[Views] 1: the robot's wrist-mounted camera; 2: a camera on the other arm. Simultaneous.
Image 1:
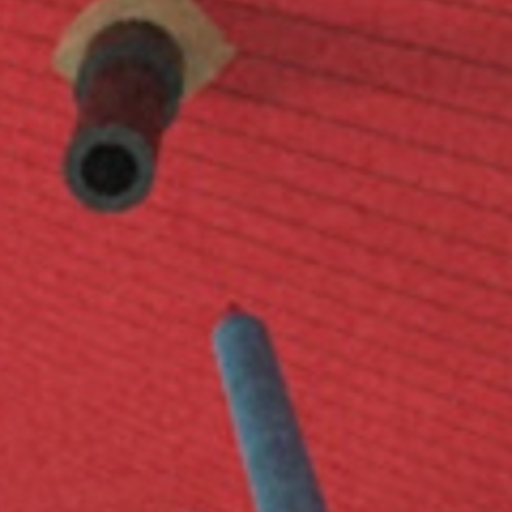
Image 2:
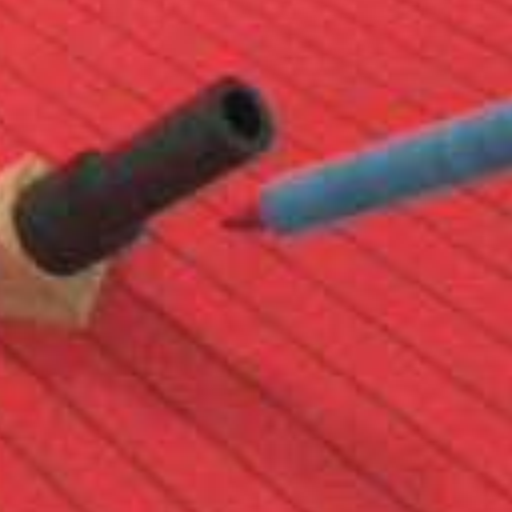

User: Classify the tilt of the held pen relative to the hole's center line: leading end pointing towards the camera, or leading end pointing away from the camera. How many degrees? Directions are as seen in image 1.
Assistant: 0 degrees
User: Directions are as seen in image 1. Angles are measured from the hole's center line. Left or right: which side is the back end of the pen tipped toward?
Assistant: Right
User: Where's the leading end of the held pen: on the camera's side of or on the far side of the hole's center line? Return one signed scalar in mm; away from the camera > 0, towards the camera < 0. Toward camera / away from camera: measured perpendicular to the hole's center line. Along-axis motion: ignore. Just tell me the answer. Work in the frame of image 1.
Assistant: 15
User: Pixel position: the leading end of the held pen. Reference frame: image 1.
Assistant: [231, 303]
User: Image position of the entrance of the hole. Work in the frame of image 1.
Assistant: [109, 169]
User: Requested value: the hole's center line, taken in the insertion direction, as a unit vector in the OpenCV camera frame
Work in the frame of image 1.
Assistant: [-0.10, -0.37, 0.92]
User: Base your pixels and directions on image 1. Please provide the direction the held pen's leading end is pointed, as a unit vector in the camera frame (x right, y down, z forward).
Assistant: [-0.24, -0.39, 0.89]
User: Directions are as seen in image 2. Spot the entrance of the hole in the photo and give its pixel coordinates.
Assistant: [242, 114]
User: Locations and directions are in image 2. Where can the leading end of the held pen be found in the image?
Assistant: [223, 225]
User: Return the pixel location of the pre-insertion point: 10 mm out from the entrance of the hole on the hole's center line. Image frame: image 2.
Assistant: [293, 83]
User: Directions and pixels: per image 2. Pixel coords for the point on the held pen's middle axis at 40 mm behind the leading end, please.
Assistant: [485, 141]
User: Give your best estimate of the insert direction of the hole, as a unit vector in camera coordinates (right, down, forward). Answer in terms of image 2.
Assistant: [-0.64, 0.40, 0.66]
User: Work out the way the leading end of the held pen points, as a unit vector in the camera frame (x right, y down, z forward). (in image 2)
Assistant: [-0.67, 0.26, 0.69]
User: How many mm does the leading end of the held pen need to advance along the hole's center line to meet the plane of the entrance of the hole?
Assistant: 4 mm
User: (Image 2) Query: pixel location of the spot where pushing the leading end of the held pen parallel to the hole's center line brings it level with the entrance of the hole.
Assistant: [202, 236]
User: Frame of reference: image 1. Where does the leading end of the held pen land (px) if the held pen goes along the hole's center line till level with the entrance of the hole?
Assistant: [232, 290]
